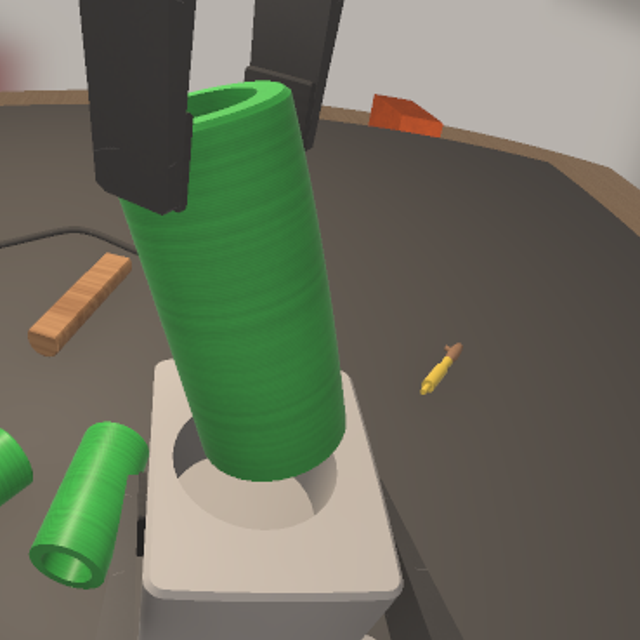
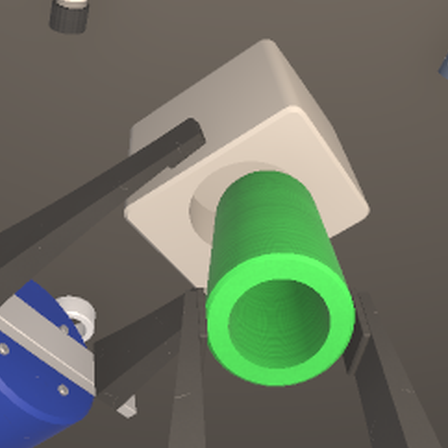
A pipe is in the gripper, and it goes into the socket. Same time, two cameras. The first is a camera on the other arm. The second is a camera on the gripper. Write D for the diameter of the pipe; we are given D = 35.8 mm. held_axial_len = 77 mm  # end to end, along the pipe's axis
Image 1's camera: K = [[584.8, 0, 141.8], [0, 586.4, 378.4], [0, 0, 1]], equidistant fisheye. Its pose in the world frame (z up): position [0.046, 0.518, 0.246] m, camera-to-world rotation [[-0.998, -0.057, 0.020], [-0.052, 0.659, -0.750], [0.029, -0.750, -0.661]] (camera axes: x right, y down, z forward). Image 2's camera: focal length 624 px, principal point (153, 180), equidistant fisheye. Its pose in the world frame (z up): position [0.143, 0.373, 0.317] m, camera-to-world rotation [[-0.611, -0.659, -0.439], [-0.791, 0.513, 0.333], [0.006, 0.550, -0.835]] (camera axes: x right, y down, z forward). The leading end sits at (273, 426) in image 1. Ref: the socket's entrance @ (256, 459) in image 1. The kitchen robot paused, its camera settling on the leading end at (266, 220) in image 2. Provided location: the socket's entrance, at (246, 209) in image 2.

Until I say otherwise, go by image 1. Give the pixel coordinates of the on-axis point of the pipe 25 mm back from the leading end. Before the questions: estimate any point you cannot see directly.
(254, 342)
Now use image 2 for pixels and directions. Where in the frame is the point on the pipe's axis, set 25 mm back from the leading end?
(269, 245)
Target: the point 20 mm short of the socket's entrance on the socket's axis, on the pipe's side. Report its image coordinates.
(253, 246)
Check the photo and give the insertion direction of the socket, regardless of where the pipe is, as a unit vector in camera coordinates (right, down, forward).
[0.01, -0.56, 0.83]
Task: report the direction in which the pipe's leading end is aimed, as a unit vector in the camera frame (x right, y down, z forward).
[0.13, -0.26, 0.96]
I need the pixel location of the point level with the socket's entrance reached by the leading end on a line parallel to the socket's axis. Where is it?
(264, 209)
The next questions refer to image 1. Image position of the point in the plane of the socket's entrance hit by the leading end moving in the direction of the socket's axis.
(268, 443)
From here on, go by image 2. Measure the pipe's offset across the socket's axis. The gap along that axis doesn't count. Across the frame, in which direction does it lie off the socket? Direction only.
right
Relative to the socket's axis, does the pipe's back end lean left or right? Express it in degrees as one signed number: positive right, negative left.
-2
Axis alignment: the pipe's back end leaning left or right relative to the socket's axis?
Left
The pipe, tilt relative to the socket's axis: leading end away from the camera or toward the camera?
Away
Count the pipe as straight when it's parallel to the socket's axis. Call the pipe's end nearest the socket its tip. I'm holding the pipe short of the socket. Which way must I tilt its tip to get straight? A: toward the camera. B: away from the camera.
A
